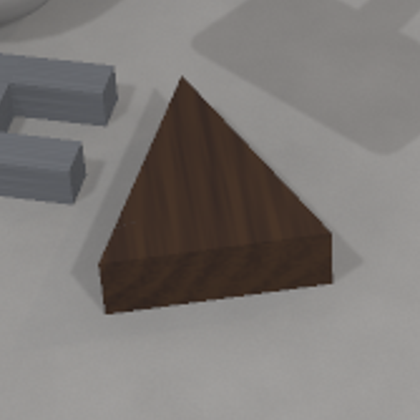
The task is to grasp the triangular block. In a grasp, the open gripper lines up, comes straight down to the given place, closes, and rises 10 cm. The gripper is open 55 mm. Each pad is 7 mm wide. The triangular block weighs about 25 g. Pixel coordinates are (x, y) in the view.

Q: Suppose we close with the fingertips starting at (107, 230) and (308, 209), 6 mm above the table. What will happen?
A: It's held firmly, and lifts cleanly.
